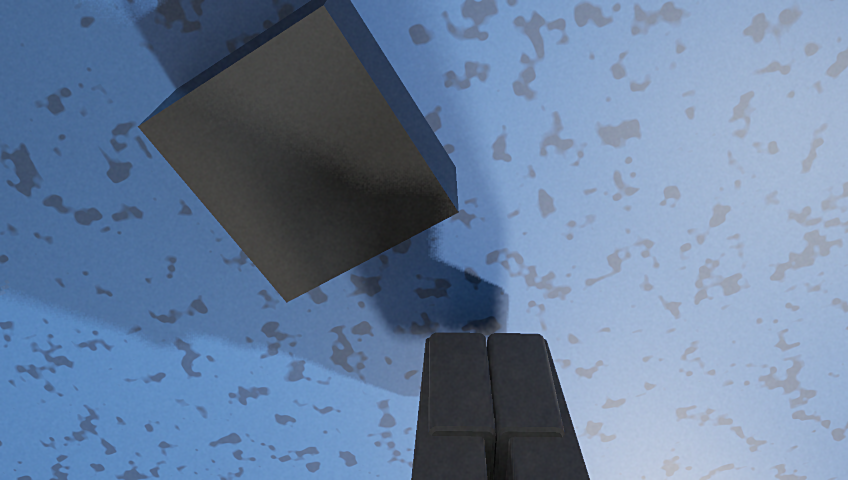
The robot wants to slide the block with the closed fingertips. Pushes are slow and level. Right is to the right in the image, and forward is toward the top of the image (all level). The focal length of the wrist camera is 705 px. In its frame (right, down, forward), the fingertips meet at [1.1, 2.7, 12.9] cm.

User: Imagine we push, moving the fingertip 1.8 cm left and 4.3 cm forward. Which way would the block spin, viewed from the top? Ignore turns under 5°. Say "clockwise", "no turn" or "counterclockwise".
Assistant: counterclockwise
